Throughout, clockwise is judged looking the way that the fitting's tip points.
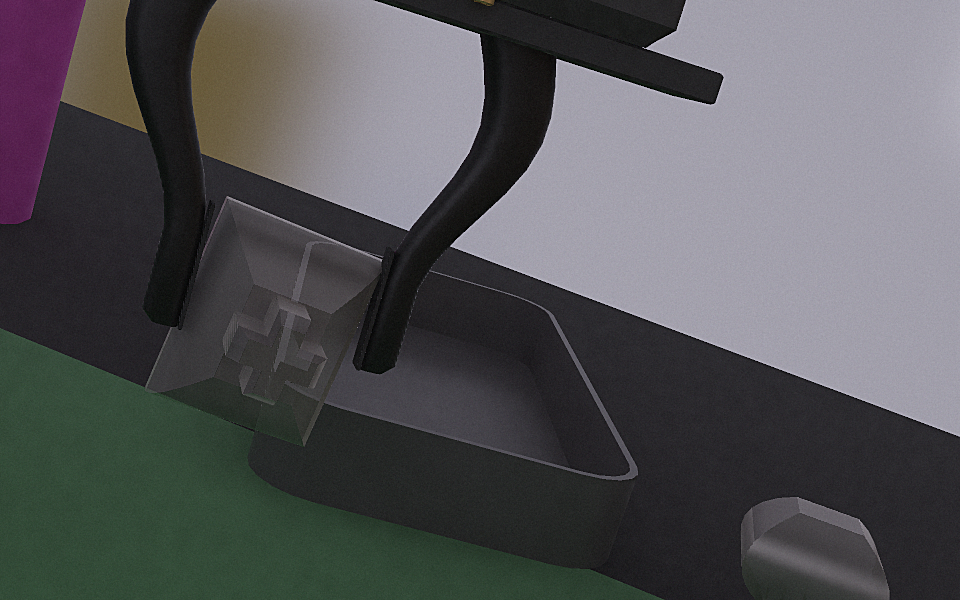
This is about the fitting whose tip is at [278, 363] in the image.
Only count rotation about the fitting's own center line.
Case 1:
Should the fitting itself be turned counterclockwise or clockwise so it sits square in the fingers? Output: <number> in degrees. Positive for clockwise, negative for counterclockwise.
8

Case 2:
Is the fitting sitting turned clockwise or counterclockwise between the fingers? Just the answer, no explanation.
Counterclockwise

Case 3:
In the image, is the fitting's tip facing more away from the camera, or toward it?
Toward
